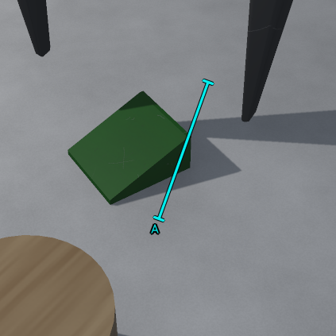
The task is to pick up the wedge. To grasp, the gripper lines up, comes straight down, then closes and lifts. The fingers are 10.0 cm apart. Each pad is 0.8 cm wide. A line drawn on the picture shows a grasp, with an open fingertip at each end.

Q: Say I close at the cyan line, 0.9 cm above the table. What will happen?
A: It slips out as the fingers close.
